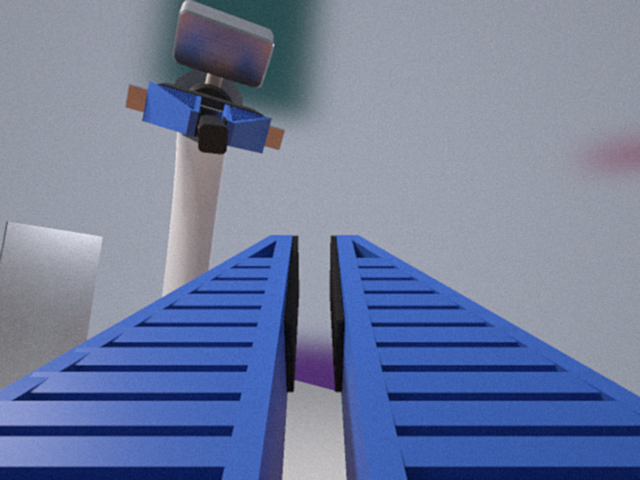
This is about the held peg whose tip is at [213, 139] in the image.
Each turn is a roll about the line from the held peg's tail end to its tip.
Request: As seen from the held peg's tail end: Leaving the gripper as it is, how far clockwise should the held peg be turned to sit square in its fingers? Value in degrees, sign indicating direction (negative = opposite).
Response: -9

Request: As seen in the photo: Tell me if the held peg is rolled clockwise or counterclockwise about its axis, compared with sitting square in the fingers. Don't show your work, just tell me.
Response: Counterclockwise

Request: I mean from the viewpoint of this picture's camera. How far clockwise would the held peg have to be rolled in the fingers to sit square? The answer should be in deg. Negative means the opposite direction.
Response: +9

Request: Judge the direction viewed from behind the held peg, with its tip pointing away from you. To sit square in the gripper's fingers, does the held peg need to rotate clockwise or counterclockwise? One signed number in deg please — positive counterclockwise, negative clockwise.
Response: +9
